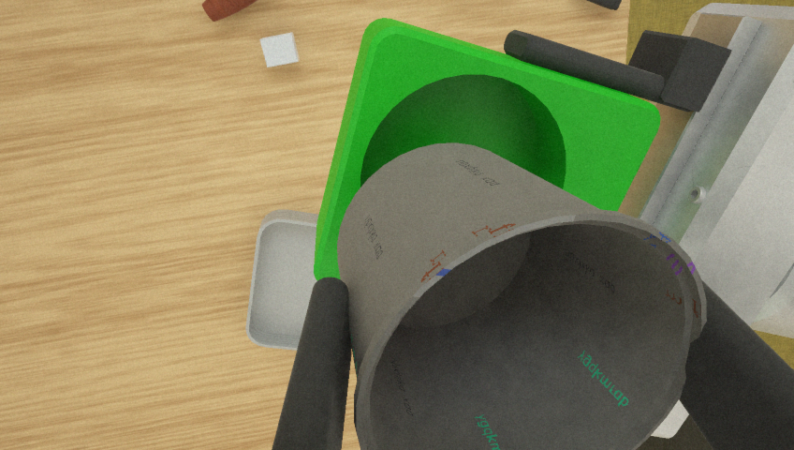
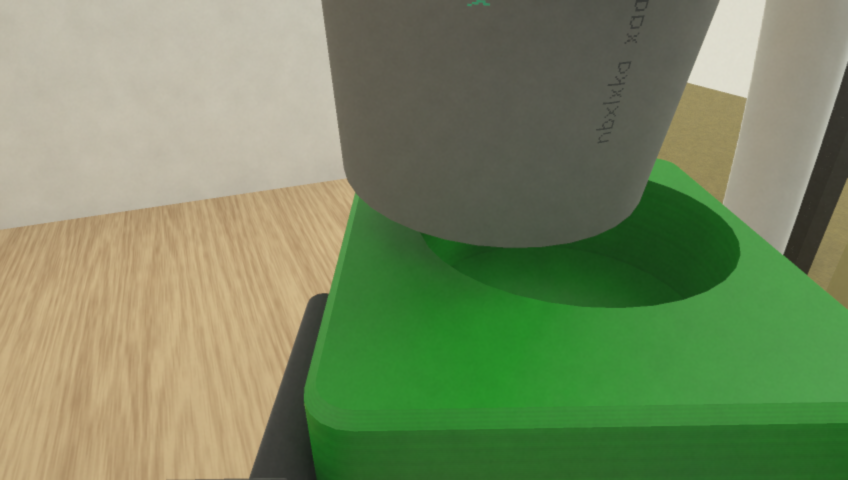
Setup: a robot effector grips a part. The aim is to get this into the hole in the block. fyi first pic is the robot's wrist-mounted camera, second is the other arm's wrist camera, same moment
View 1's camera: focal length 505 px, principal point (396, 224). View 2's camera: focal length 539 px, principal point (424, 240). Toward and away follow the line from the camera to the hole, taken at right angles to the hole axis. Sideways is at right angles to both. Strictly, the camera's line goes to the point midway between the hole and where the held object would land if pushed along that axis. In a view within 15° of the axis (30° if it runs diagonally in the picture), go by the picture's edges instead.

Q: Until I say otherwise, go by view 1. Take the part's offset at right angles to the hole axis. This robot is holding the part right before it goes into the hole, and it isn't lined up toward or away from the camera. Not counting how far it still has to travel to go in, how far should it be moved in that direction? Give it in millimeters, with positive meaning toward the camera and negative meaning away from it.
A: +7.5 mm

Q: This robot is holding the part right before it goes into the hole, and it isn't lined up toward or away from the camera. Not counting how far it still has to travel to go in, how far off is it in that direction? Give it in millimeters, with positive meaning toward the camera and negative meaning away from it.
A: -7.5 mm

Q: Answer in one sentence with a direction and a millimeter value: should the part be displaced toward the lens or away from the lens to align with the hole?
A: It should be displaced 7.5 mm toward the lens.

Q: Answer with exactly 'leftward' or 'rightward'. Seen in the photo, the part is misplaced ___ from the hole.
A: leftward

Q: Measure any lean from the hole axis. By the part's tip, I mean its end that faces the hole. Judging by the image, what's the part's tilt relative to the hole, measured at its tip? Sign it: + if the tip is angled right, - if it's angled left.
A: -7°

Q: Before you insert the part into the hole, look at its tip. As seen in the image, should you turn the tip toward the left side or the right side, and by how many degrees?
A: The right side, 7 degrees

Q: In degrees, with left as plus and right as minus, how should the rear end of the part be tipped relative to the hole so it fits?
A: +7°
